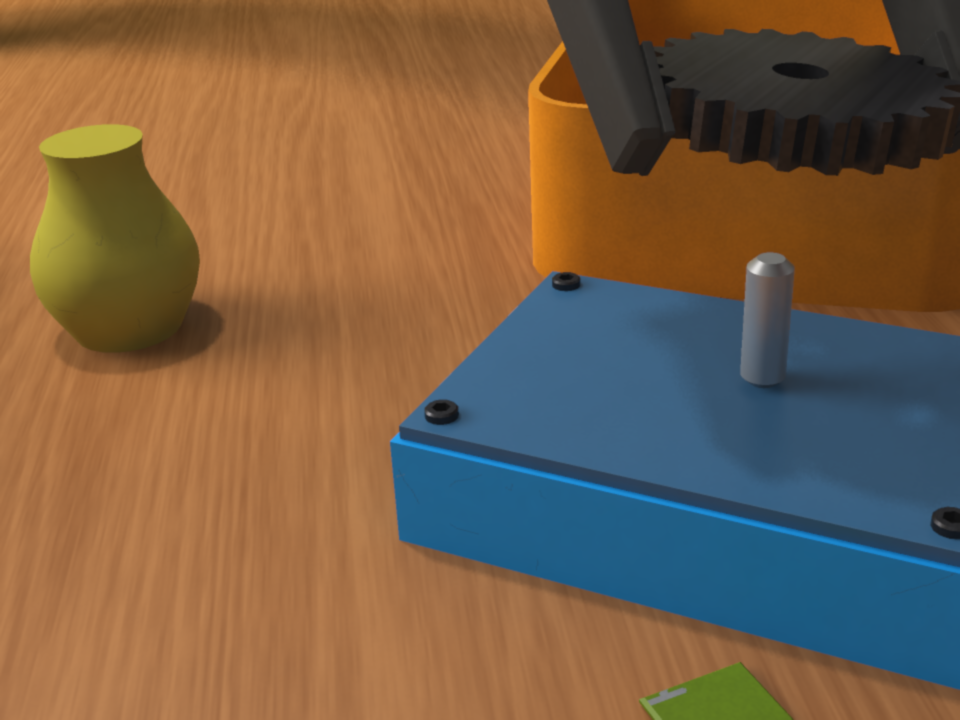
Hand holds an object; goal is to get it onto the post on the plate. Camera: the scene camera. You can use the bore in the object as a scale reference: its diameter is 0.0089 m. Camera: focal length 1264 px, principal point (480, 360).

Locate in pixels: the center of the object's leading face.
(792, 119)

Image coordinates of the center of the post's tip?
(771, 258)

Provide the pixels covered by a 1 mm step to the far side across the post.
2.4

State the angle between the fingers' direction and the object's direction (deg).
51 deg

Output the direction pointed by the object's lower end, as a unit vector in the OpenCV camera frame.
[-0.04, 0.87, 0.49]

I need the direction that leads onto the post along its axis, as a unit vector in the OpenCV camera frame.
[0.05, 0.88, 0.48]

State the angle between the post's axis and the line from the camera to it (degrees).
66 deg

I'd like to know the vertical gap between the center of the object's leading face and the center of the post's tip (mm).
23 mm

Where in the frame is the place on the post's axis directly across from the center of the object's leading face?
(780, 124)

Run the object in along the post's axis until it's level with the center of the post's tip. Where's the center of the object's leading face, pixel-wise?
(782, 252)

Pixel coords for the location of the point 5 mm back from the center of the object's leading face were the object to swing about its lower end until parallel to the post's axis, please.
(794, 88)

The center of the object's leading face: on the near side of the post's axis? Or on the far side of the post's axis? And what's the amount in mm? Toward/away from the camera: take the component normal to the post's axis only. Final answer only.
Far side, 3 mm

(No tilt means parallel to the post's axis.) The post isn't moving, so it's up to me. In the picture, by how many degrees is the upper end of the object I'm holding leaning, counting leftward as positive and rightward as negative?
-5°

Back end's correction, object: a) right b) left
b

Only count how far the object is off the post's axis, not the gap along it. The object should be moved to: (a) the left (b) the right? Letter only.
a
